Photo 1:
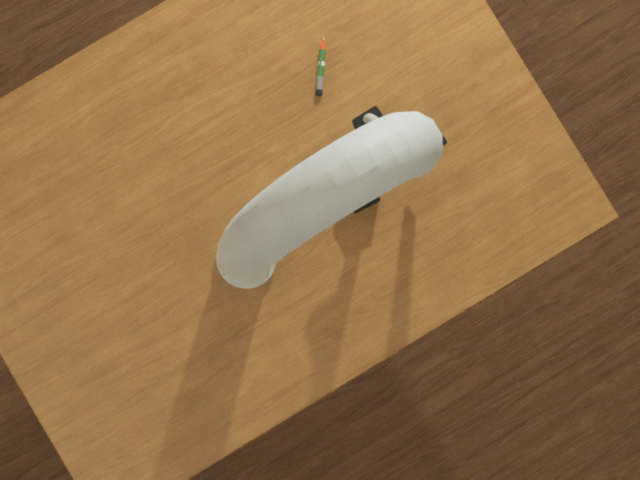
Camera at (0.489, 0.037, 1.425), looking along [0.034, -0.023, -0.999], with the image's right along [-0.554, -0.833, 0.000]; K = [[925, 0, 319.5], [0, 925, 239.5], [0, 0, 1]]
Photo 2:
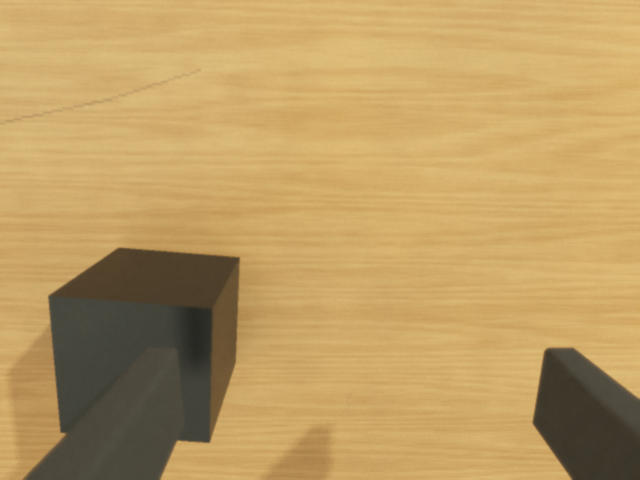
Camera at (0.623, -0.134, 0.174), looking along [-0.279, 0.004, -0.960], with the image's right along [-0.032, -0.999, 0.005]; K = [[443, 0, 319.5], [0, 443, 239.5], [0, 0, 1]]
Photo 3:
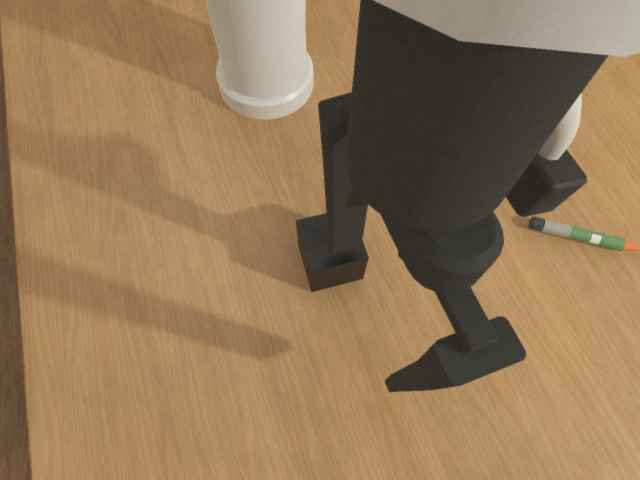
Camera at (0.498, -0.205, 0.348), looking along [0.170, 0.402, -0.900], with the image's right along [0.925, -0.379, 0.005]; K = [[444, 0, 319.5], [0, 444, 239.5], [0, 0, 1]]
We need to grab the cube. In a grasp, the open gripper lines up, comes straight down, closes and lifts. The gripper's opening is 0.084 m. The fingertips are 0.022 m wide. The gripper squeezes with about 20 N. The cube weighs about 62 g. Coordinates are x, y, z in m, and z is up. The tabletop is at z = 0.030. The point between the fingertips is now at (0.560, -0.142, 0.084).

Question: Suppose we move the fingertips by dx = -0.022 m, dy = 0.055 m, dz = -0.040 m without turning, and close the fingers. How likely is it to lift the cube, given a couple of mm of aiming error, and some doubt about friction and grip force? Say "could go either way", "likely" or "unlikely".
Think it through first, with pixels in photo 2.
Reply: Open fingertips: (59, 380) and (310, 379)
Their height above the table: 0.014 m
Way in: clear.
The fingers overlap it by 0.027 m from their tips.
Width at the pads: 0.040 m
Once gripped, the pads press on it head-on.
Weight: about 62 g
Center of mass: (159, 335), 0.018 m horizontally from the middle of where it's gripped
The pads can hold that.
Answer: likely
